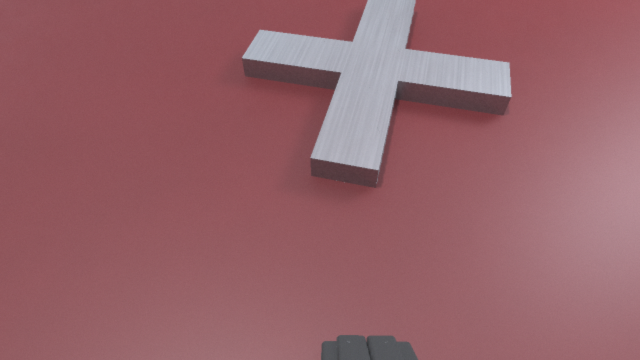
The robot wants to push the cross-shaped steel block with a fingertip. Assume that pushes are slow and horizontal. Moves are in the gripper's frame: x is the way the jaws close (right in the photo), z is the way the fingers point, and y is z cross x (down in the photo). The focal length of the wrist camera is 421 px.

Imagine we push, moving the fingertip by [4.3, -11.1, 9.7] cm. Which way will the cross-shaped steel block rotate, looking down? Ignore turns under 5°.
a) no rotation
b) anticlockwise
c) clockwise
b
